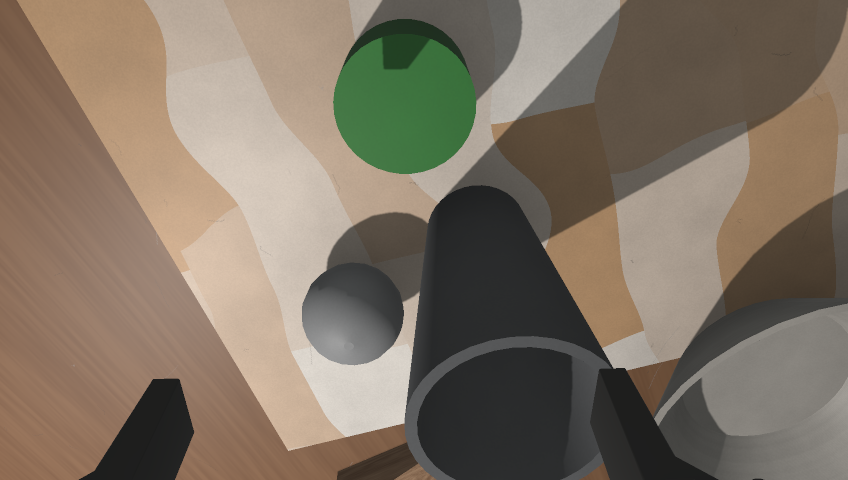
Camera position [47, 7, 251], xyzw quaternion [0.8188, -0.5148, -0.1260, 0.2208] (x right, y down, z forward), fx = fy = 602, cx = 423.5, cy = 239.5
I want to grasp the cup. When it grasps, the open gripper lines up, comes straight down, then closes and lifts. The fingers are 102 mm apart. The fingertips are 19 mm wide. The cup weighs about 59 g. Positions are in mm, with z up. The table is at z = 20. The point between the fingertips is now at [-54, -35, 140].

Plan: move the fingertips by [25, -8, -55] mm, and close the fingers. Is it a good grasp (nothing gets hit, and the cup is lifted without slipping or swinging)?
No.
